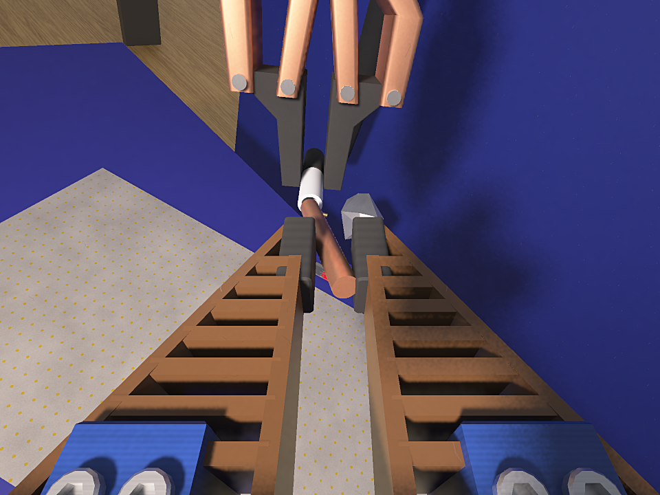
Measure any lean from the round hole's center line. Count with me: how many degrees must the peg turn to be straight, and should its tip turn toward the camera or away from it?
11 degrees, toward the camera.
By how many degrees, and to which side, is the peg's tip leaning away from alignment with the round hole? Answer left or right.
12 degrees, left
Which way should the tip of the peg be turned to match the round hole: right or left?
Right
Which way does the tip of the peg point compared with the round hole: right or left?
Left
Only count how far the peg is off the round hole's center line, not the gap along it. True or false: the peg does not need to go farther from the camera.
False
